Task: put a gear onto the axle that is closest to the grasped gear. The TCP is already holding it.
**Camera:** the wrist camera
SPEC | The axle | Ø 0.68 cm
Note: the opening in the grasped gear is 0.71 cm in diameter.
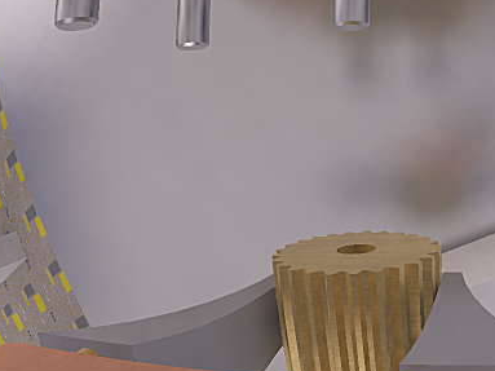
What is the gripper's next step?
Move the gear 2.9 mm away from the camera. Then slide it straight on.

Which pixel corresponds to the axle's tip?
(350, 27)

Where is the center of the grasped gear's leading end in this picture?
(356, 249)

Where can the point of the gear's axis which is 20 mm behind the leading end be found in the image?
(364, 352)

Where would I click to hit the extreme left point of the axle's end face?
(334, 28)

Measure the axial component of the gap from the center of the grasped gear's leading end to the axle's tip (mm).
39.0 mm

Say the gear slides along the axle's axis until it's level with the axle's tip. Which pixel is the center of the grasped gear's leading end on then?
(350, 24)

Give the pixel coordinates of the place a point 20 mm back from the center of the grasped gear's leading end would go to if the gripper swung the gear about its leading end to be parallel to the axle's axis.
(364, 352)

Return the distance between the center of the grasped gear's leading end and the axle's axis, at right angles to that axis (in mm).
2.9 mm
